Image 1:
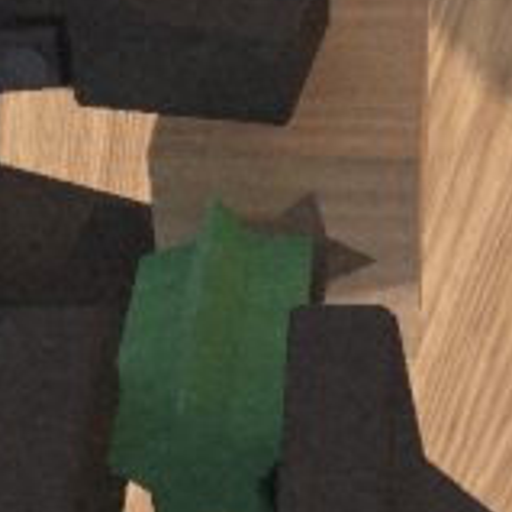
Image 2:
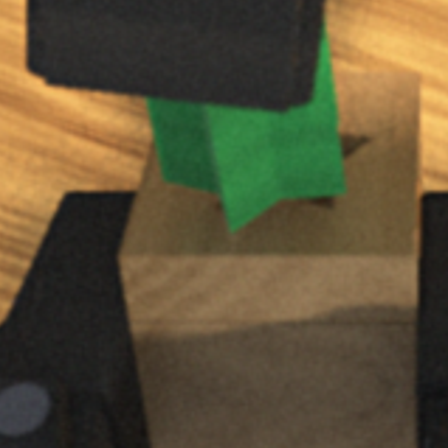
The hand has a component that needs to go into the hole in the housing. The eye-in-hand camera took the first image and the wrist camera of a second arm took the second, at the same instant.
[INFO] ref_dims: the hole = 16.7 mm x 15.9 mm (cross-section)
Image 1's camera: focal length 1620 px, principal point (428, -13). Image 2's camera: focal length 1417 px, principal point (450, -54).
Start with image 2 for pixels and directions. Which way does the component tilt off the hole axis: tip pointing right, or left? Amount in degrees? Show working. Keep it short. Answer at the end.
Tip at (264, 172)
10 mm back along its center line: (247, 77)
If it were straight, that would be at (255, 80)
The difference has a component of 7.9 px left
At about 12.24 px/mm, that's 7.9 / 12.24 = 0.6 mm
Its tail end leans asin(0.6 / 10) = 3° that way, so its tip points right
Final answer: 3° right

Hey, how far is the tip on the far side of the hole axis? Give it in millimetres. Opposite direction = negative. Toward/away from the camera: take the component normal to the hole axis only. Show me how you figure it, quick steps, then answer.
Image 2: tip at (264, 172), hole at (282, 156)
Image 1: tip at (232, 267), hole at (287, 259)
Let g be the gap along the axis, d the offset away from image 2's camera, and s the offset to the right in image 2
s ≈ -1.7 mm
In image 2 it looks -1.2 mm out along the axis: 0.77 g + 0.64 d + 0.01 s = -1.2
In image 1 it looks -5.1 mm across the axis (right is positive): 0.95 d + 0.31 s = -5.1
Solving: g = 2.5 mm, d = -4.8 mm
Final answer: -4.8

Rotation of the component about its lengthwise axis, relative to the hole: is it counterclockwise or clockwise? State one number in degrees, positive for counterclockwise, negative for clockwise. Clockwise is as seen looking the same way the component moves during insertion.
25

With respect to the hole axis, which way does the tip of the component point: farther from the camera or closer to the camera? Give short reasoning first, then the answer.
If it were straight, the component would be seen about 49° from end-on
It's seen about 53° from end-on
Its tail end leans 53 - 49 = 4° farther from the camera, so its tip points closer to the camera
Final answer: Closer
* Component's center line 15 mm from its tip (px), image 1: (217, 371)
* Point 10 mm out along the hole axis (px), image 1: (276, 331)
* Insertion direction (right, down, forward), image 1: [0.02, -0.51, 0.86]
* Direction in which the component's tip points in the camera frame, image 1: [-0.02, -0.44, 0.90]
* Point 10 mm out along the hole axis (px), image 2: (275, 67)
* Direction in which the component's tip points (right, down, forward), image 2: [0.07, 0.87, 0.49]
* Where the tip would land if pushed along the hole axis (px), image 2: (266, 193)
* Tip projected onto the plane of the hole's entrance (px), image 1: (235, 250)
